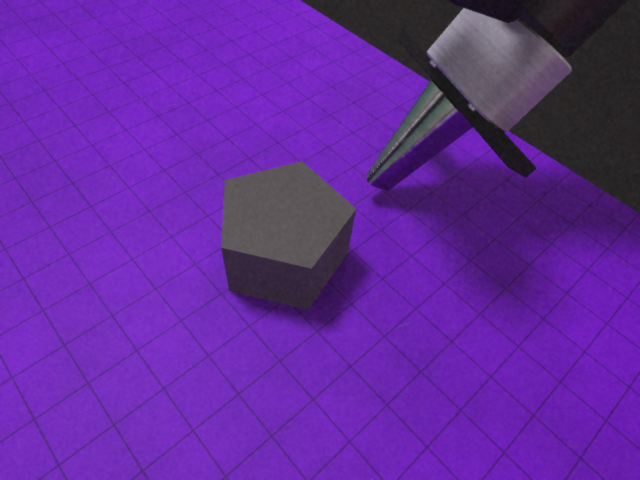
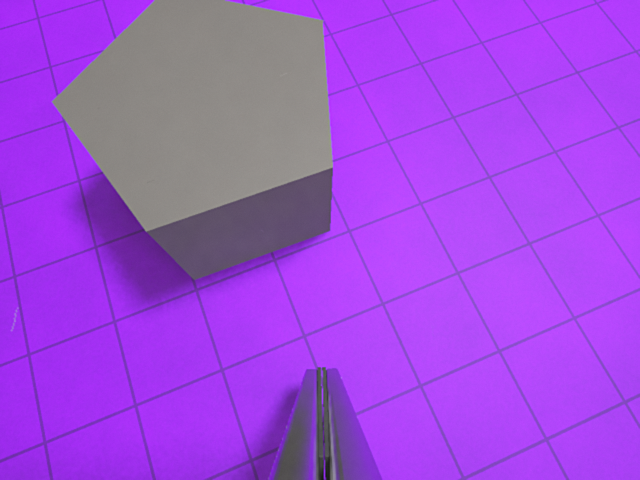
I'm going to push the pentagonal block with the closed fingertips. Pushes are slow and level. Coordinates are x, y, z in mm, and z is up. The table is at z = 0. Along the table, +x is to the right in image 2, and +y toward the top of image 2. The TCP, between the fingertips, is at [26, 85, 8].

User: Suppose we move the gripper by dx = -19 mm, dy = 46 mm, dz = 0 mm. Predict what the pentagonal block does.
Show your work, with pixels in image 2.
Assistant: The push goes from [322, 398] to [246, 206].
In image 2, it goes mostly up.
The center of mass is at [221, 139]. Projected to the push's height, it's at [228, 158].
The push's line passes through the center of mass.
Pushing up, through the center of mass, slides it with almost no turn.
Answer: It slides along with almost no turn.
